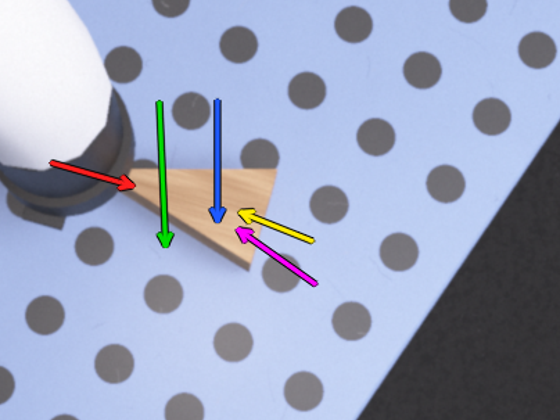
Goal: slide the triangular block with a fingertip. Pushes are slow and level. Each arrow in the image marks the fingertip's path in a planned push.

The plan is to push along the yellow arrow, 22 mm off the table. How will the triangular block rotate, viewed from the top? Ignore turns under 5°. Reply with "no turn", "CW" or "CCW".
no turn
